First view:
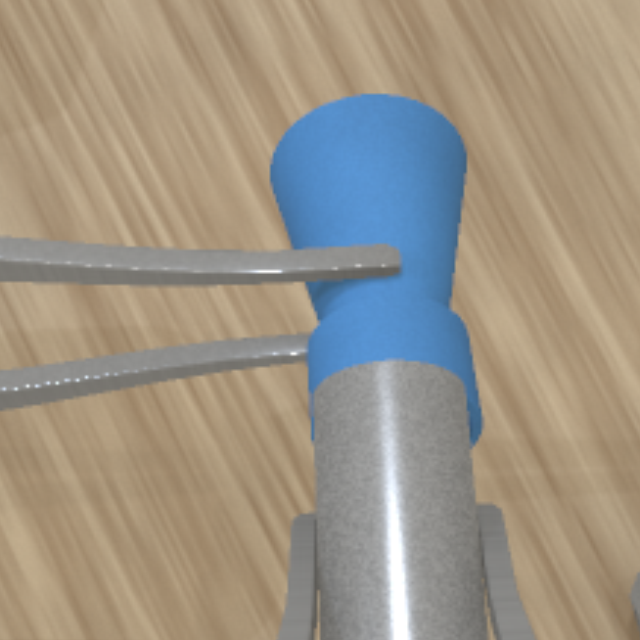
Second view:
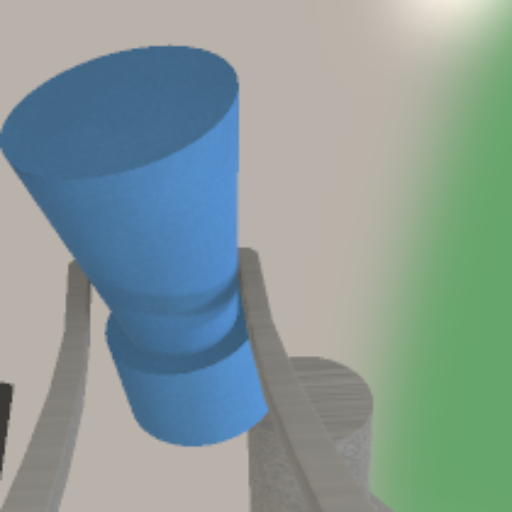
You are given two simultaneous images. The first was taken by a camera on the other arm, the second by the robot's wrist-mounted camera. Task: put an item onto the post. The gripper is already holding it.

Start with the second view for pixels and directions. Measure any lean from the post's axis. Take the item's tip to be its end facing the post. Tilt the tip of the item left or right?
Left
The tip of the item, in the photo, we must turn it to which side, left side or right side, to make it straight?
left
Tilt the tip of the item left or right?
Left
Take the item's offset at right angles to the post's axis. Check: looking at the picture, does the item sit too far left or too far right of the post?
Too far left
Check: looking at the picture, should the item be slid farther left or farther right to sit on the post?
Farther right
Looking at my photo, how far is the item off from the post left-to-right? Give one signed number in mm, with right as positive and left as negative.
-17 mm
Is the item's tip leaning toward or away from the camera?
It's leaning away from the camera.
